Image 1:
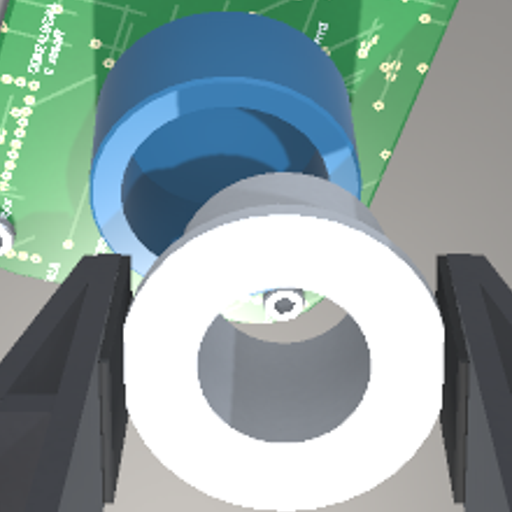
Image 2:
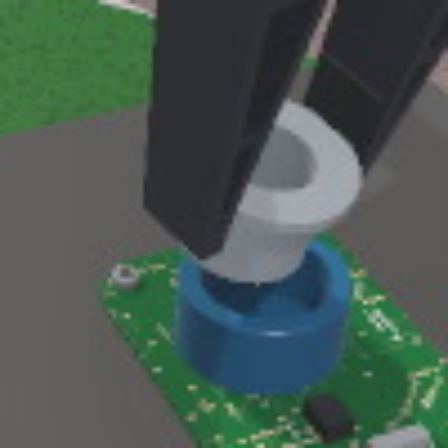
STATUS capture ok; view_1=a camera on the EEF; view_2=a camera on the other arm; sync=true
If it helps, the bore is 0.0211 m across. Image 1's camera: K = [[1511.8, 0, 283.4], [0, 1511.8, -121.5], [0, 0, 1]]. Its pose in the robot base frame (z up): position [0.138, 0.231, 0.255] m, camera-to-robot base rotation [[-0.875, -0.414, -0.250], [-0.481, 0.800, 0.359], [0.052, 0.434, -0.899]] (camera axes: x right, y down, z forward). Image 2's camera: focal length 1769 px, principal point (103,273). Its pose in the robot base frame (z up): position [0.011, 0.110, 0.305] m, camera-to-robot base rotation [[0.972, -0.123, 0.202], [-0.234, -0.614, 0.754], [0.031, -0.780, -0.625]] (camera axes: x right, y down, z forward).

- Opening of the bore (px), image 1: (226,194)
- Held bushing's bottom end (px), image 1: (284,273)
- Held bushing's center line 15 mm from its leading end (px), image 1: (284,358)
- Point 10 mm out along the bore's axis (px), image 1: (227,259)
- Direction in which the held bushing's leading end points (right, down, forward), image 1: [0.00, -0.23, 0.97]
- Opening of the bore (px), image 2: (265,276)
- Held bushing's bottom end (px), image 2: (239,233)
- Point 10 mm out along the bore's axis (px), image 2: (271,225)
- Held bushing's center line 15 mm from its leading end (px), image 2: (266,162)
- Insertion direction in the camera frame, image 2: [-0.03, 0.78, 0.63]
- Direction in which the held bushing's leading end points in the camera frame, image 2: [-0.21, 0.68, 0.70]
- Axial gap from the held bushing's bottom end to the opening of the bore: 10.1 mm
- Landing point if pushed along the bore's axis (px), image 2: (234,284)
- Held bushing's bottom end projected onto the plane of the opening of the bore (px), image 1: (278,206)
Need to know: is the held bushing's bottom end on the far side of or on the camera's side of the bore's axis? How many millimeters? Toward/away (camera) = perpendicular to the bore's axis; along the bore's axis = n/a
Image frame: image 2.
Camera's side, 2.9 mm
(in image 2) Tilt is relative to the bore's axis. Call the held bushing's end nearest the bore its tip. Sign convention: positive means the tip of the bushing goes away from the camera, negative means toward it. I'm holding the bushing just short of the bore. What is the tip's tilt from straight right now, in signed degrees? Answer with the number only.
6
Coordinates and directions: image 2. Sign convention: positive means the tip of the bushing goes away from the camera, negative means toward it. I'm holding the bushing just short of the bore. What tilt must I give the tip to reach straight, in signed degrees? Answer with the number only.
-6
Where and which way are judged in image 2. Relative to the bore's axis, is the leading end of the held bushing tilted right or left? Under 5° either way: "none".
Left
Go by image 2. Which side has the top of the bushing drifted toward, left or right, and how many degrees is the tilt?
Right, 11°
